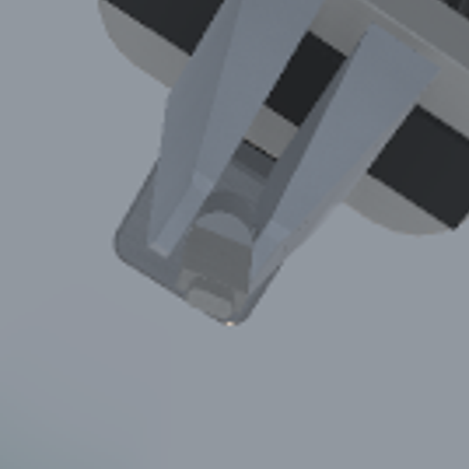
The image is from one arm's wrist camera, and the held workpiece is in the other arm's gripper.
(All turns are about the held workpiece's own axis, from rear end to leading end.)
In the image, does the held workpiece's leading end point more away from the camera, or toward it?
Toward
